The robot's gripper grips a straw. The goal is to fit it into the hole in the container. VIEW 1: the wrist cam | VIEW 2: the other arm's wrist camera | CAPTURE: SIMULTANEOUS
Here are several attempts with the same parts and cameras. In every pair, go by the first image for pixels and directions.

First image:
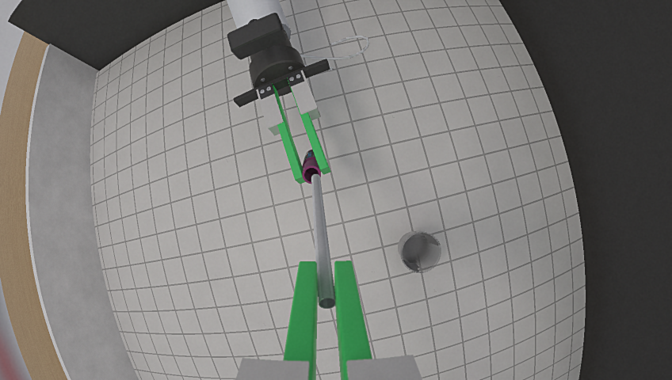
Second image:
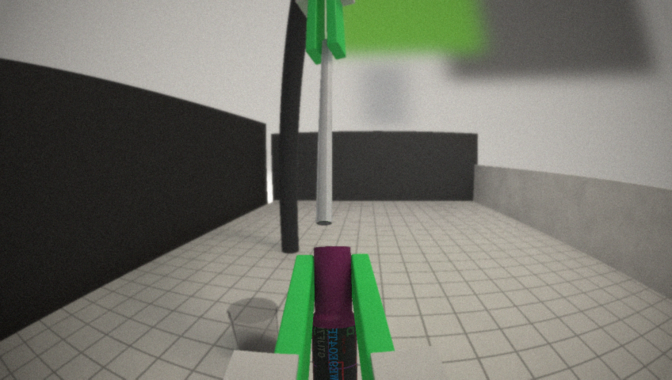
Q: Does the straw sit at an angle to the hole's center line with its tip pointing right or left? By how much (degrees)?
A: 2° left
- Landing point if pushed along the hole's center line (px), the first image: (316, 174)

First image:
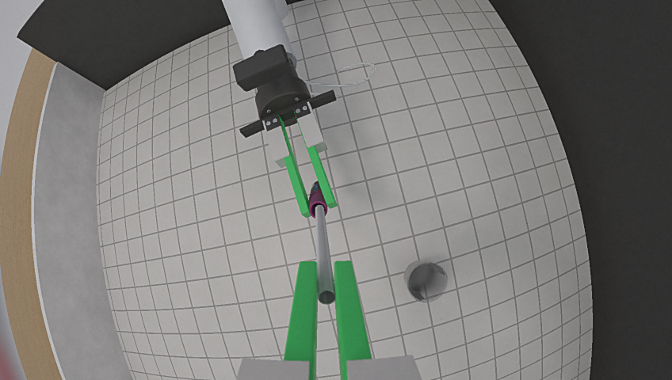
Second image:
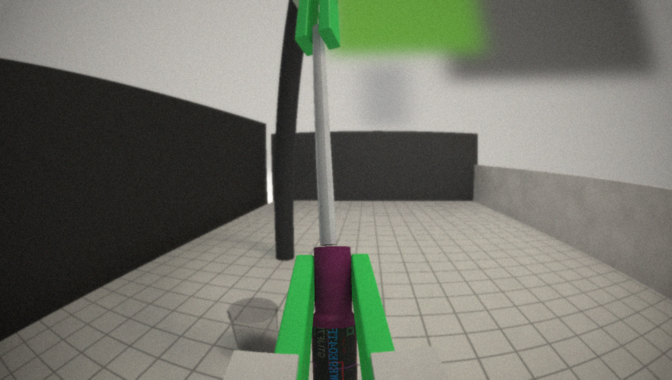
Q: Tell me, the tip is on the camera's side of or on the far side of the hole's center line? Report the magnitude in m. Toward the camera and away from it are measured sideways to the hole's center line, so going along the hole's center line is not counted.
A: 0.0014 m to the camera's side
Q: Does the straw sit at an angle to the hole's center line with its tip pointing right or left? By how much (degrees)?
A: 2° left
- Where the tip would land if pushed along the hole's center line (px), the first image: (319, 208)

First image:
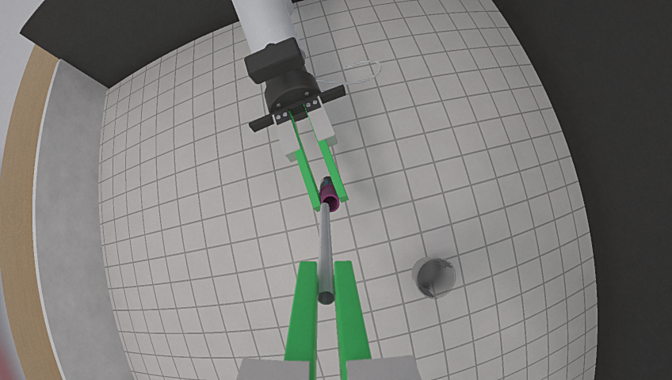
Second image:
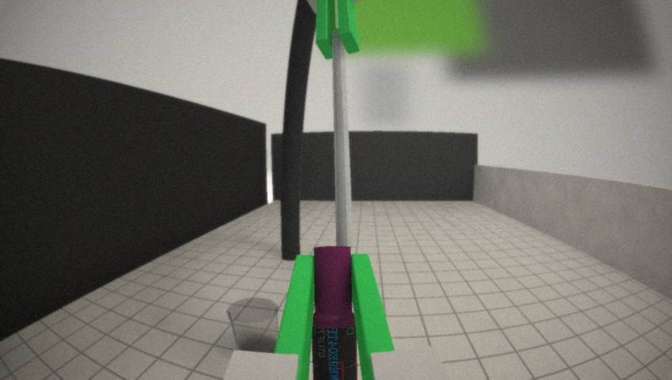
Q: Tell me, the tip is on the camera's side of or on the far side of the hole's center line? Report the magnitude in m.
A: 0.0030 m to the far side
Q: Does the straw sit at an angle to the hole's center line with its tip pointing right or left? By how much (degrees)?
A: 0°
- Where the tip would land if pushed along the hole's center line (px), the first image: (324, 206)

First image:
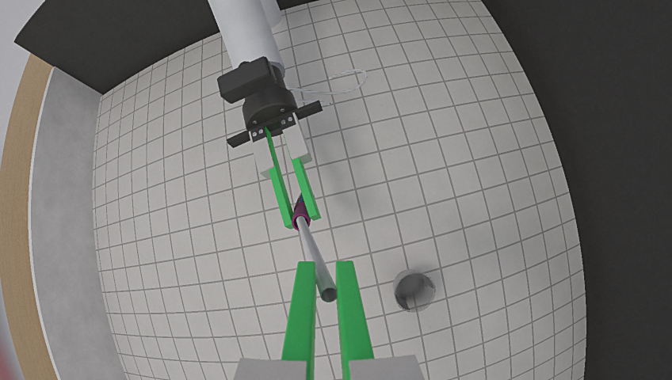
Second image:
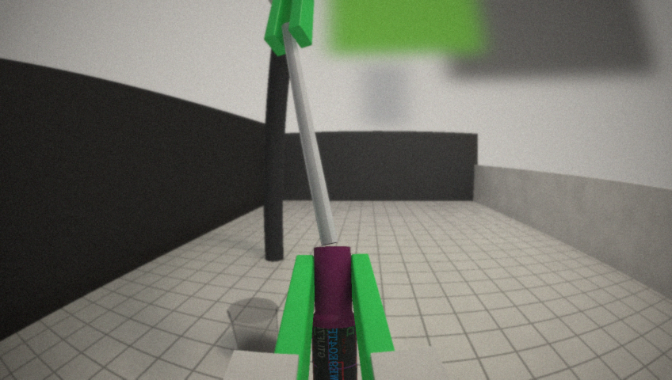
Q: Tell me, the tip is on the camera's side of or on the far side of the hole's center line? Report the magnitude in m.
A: 0.0029 m to the camera's side
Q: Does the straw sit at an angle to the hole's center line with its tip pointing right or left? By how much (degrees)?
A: 8° left
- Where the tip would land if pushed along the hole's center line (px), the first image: (300, 219)
